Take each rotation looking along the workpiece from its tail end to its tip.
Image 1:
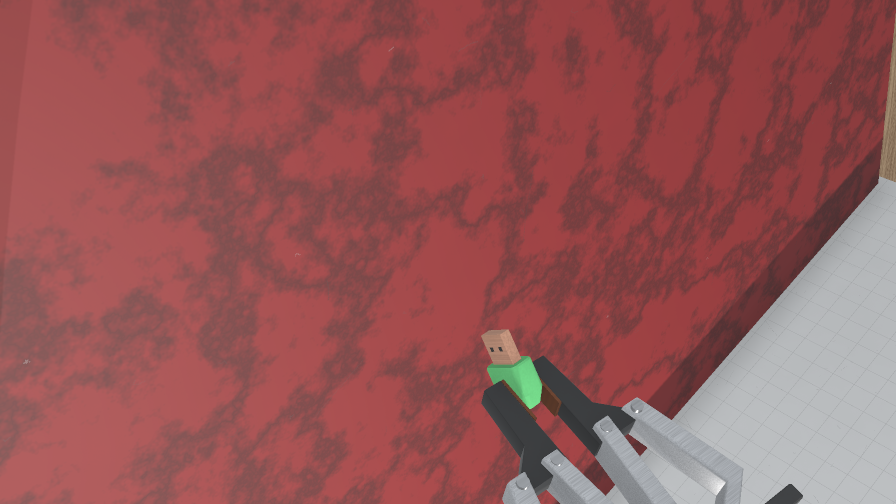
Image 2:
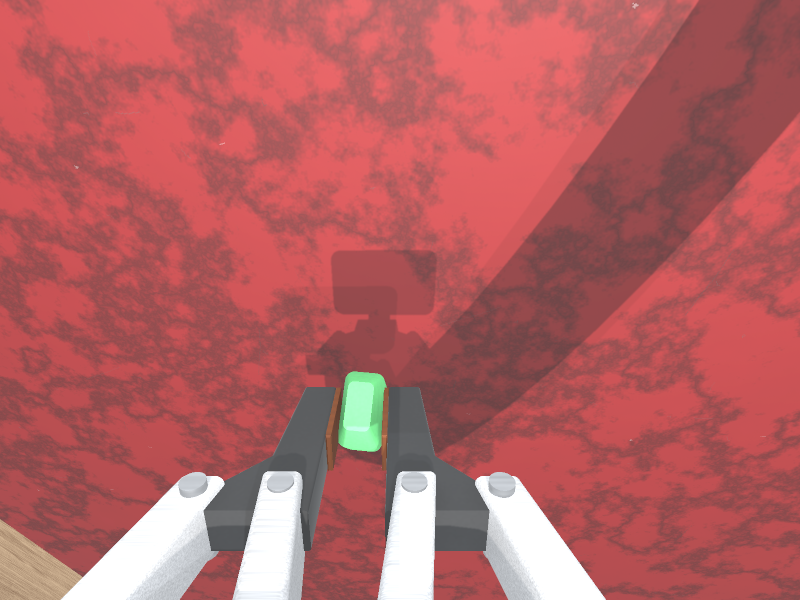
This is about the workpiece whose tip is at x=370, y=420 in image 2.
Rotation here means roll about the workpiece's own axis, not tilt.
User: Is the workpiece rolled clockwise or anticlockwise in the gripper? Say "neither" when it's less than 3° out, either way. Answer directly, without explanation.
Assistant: clockwise
